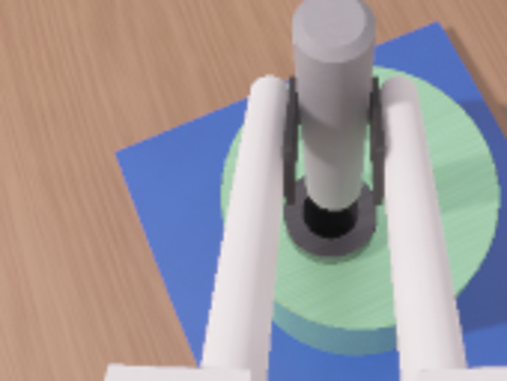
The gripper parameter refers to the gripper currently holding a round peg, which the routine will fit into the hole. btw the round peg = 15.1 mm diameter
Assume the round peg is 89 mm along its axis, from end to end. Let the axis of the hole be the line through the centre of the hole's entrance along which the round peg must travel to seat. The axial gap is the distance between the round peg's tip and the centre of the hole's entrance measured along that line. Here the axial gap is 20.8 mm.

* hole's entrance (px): (330, 211)
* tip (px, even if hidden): (334, 185)
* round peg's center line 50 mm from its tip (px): (334, 110)
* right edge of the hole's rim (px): (358, 211)
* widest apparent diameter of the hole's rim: 57 px
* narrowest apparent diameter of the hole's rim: 54 px
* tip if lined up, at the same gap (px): (330, 189)
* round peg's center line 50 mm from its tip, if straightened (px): (334, 111)
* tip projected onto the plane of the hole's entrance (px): (334, 208)
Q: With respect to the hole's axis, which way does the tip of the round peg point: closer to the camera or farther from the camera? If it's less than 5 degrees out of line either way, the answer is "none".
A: none
